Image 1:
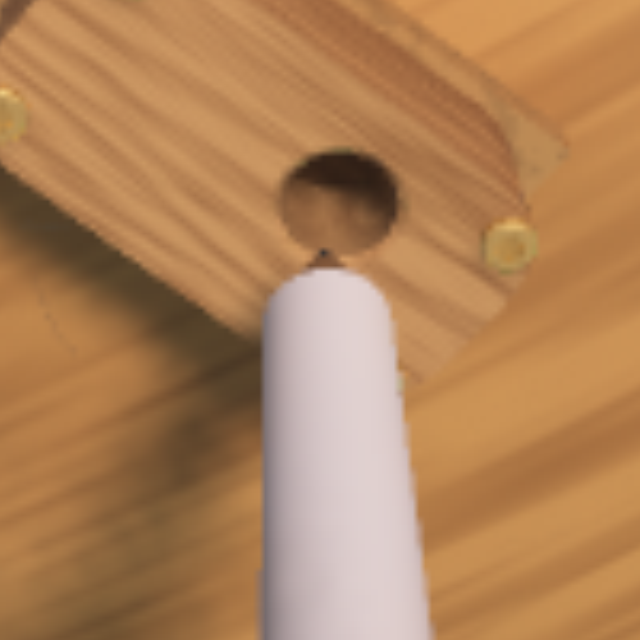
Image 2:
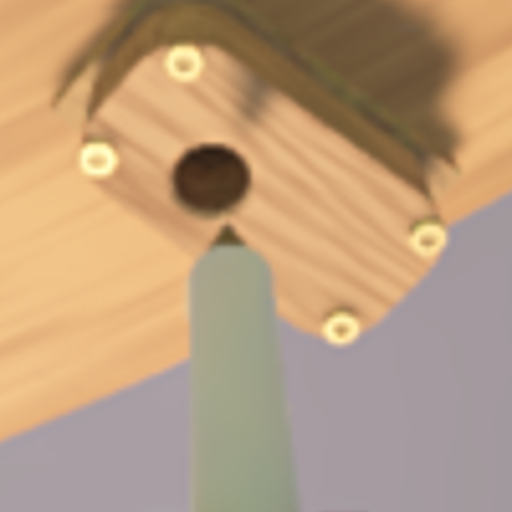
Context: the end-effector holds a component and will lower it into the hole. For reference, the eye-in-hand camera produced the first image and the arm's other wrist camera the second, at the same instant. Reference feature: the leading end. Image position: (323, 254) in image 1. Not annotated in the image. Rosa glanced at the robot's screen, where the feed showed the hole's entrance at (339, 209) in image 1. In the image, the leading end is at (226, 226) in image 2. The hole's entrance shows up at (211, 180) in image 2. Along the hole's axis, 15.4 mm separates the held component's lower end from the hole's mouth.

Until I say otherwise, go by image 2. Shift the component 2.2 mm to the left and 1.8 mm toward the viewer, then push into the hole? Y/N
No. Tilt the component's tail end 2 degrees toward the viewer, pivoting on its leading end. Then make that move, and slide it straight in.
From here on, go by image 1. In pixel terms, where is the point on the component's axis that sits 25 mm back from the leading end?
(329, 355)
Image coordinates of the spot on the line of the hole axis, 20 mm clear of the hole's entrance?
(345, 286)
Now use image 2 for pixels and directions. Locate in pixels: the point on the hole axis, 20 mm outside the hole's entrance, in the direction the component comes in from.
(213, 229)
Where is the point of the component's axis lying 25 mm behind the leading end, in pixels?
(231, 303)
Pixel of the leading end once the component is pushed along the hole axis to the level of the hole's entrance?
(224, 188)
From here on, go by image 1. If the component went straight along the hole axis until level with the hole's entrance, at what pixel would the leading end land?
(319, 196)
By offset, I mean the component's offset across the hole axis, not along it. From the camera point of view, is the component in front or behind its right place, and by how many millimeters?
In front, 1.9 mm
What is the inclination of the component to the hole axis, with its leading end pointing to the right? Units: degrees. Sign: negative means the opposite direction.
0
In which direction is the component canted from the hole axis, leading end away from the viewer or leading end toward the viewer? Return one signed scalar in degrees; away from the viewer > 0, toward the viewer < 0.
2
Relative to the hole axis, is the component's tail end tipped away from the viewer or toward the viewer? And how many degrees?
2 degrees toward
